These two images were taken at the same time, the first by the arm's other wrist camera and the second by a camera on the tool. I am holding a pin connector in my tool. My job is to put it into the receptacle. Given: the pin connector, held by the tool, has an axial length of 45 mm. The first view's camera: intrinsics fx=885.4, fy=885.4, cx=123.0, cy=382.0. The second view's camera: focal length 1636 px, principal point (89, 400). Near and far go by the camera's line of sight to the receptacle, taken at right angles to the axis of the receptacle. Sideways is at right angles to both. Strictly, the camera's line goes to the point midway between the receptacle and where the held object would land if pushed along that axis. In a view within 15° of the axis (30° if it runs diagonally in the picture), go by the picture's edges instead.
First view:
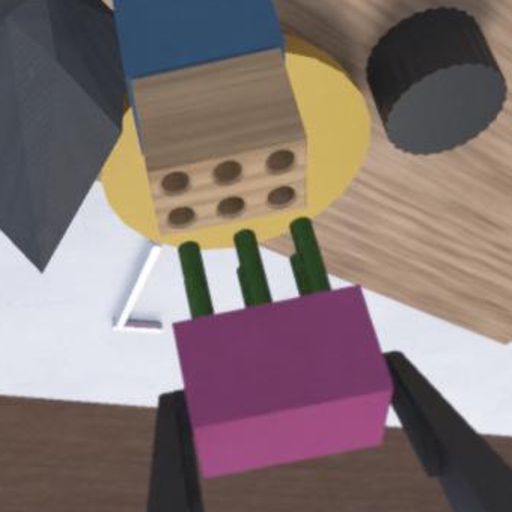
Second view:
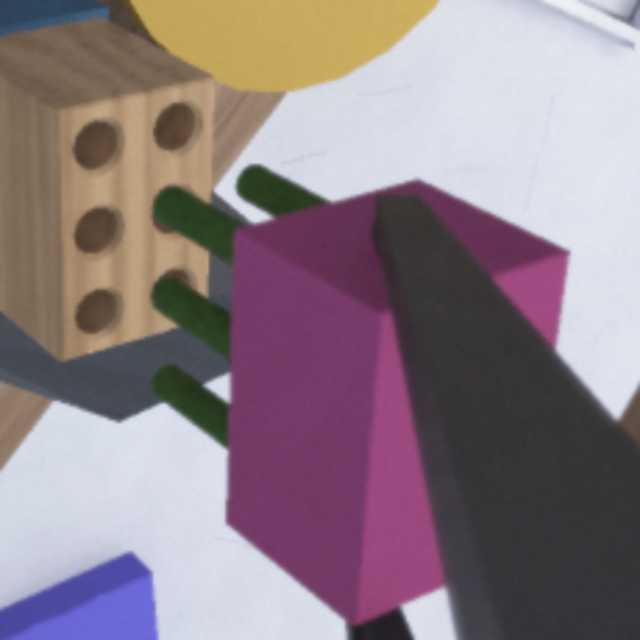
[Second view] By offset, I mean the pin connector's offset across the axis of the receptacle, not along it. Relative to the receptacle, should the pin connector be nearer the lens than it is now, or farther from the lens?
Farther
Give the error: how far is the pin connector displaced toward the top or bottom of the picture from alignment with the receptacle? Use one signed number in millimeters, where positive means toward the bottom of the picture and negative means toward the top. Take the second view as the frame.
+1 mm
